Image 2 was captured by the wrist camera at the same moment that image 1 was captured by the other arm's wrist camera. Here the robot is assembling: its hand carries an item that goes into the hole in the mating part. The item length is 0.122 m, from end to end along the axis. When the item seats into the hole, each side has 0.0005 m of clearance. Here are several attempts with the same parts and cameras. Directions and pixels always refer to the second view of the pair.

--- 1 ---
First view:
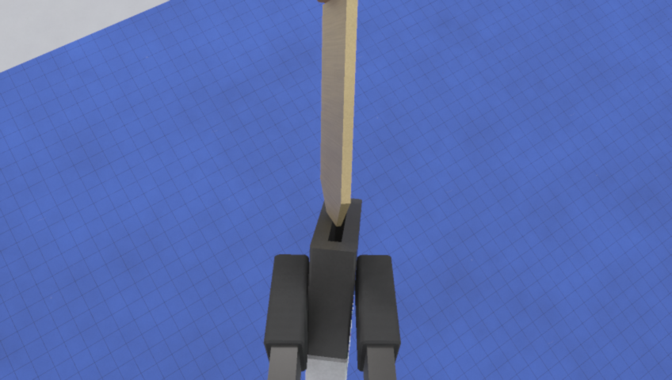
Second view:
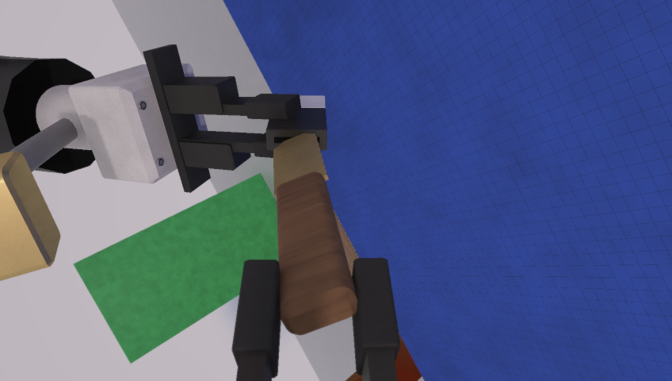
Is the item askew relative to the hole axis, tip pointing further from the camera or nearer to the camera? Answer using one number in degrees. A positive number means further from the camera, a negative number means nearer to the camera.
+3
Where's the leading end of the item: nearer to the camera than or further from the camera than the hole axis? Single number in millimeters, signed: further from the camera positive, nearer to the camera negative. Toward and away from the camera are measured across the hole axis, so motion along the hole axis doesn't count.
-1.3
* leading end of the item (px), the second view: (294, 138)
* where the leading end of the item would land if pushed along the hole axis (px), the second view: (294, 137)
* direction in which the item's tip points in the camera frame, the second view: [-0.14, -0.47, 0.87]

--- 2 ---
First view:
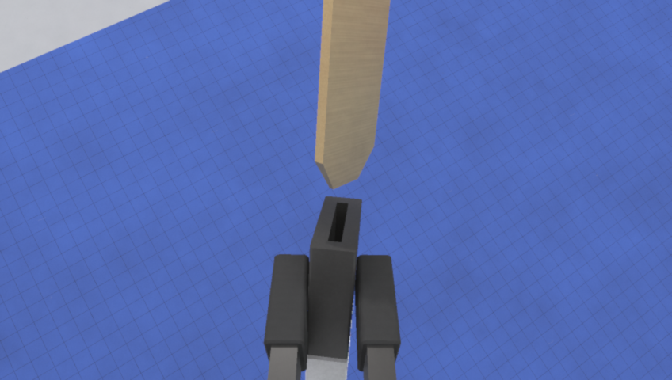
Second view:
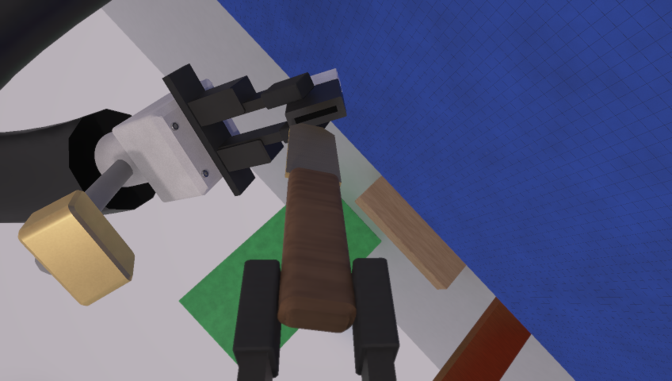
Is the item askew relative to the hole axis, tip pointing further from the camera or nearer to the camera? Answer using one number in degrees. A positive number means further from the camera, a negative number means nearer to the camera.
-1
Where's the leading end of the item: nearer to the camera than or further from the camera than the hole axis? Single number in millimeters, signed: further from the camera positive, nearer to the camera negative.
+1.6
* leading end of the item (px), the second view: (311, 126)
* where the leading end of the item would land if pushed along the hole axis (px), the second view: (311, 117)
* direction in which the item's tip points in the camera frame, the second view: [-0.06, -0.52, 0.85]

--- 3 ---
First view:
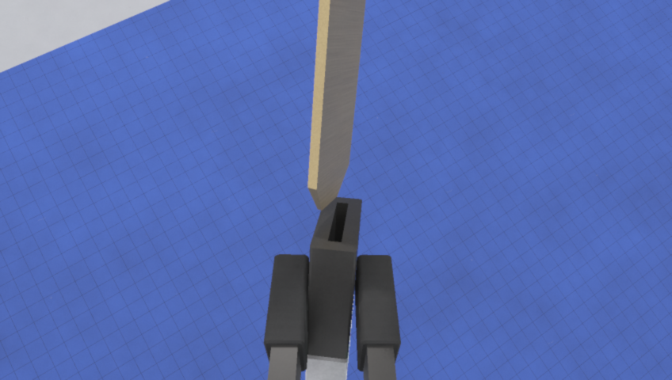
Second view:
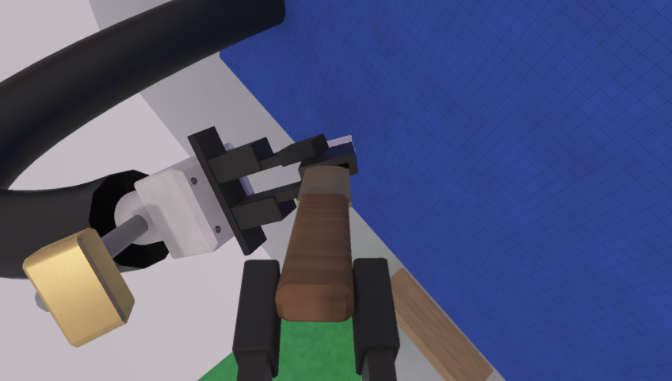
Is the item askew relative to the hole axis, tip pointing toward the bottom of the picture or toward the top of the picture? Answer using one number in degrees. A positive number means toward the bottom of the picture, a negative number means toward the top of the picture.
-2
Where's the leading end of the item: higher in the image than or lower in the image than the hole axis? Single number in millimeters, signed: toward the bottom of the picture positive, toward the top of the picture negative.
-3.5
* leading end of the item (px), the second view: (327, 166)
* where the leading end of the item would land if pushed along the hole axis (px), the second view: (328, 164)
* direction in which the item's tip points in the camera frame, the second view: [0.01, -0.33, 0.94]

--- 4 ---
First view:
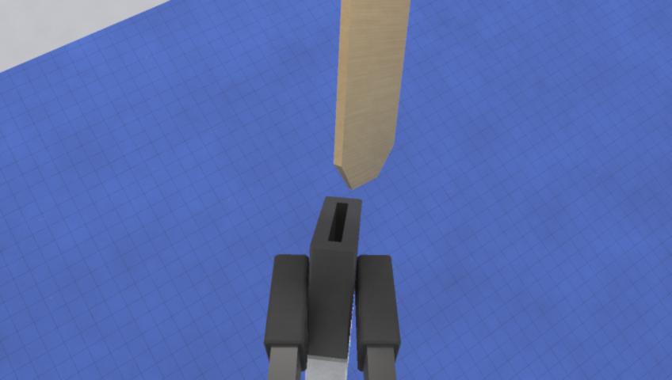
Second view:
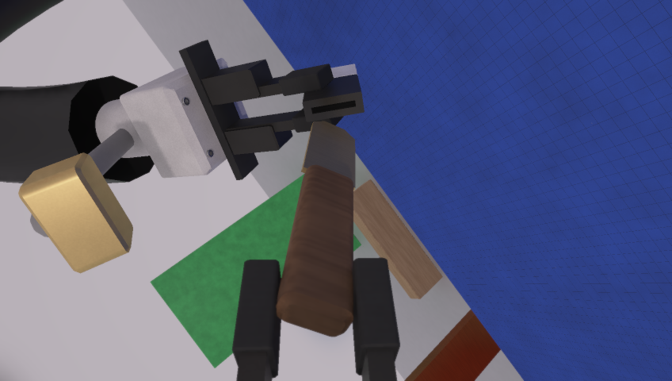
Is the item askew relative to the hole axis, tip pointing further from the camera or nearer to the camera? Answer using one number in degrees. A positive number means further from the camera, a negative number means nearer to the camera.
0
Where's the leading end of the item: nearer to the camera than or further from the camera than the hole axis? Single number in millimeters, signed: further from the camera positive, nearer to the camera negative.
+5.7
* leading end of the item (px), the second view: (334, 126)
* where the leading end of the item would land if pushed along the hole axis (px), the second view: (333, 117)
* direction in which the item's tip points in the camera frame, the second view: [0.04, -0.52, 0.85]

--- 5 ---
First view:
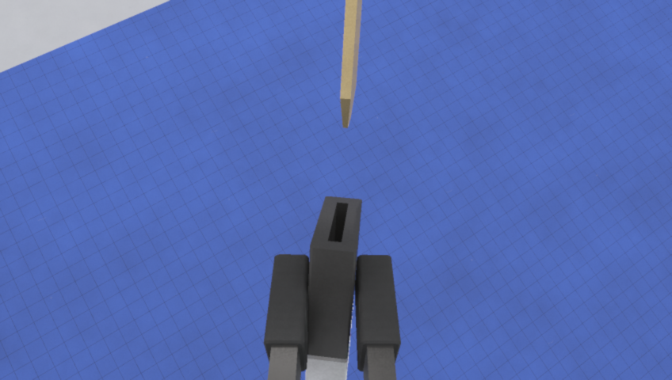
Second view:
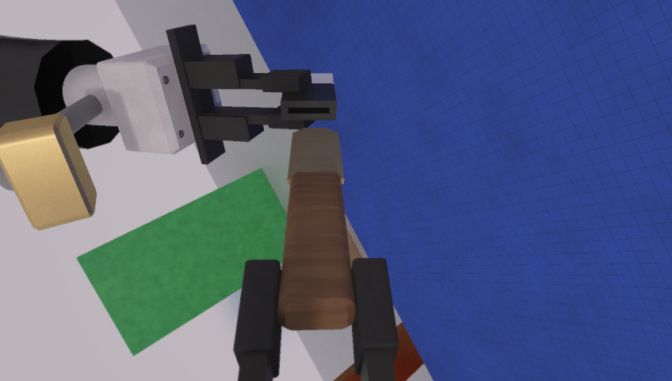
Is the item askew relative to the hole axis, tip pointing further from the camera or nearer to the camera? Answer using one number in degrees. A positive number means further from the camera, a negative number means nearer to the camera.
0
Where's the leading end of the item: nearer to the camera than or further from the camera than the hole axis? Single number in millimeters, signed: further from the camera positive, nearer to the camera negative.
+0.1
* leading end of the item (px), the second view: (315, 128)
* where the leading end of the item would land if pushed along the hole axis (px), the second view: (315, 110)
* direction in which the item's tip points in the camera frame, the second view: [-0.05, -0.51, 0.86]
